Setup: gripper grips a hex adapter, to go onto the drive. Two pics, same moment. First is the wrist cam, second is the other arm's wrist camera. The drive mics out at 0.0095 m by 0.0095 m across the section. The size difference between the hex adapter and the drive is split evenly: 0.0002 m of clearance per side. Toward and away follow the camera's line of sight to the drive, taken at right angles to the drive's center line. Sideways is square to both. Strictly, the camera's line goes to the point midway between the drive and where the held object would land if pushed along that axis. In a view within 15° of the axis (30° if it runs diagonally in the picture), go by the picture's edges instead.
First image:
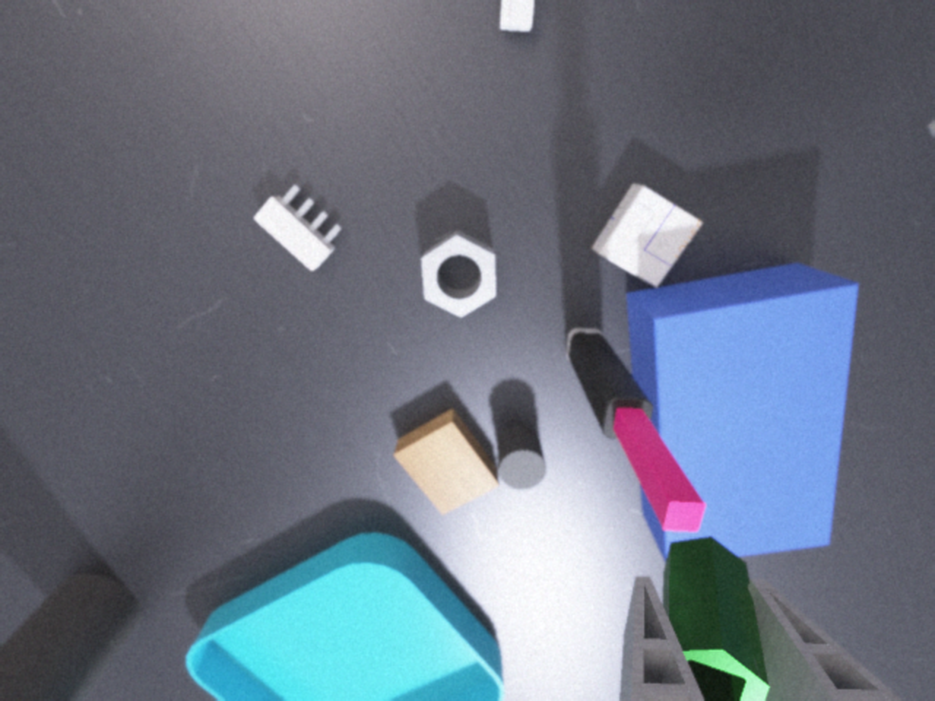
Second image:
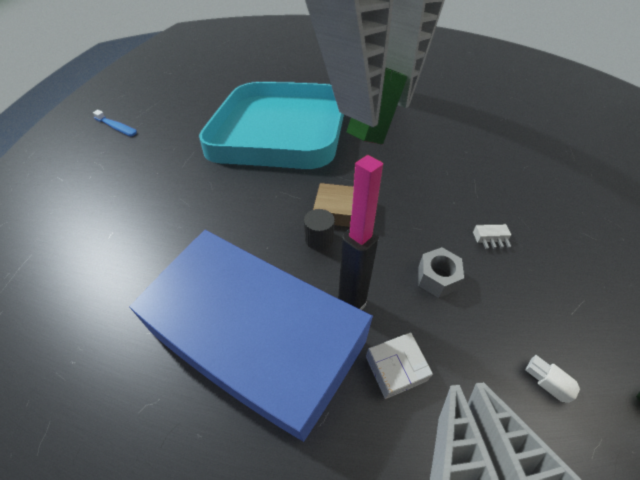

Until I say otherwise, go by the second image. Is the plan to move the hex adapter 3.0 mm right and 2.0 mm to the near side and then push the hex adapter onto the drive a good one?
No. Swing the hex adapter's tail end 13° left and 17° to the near side, pivoting on its leading end. Then make that move, and guide it straight on.
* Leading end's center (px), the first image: [703, 566]
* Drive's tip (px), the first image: [684, 516]
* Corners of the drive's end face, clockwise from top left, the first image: [669, 501], [706, 503], [697, 531], [662, 530]
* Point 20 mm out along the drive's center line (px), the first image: [719, 577]
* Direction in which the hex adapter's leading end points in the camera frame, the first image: [0.38, -0.31, 0.87]
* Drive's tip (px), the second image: [369, 163]
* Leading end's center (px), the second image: [365, 136]
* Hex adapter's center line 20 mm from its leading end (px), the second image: [379, 94]
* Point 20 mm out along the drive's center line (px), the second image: [373, 126]
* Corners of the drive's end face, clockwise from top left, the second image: [354, 163], [367, 155], [383, 163], [371, 172]
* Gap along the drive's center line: 13.3 mm
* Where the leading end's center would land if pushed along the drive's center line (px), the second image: [363, 160]
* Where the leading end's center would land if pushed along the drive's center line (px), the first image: [681, 527]
